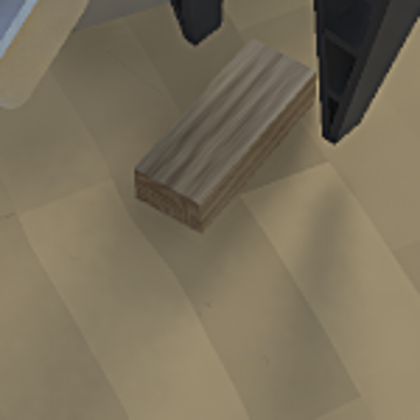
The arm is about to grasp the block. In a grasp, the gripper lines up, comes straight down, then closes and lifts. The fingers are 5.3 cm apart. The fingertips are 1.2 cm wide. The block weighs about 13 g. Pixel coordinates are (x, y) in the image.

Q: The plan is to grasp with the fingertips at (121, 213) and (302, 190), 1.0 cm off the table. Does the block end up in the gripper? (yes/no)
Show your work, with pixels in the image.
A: Way in: clear.
The fingers overlap it by 0.5 cm from their tips.
They only catch its edge, so the first finger pushes it aside.
Answer: no
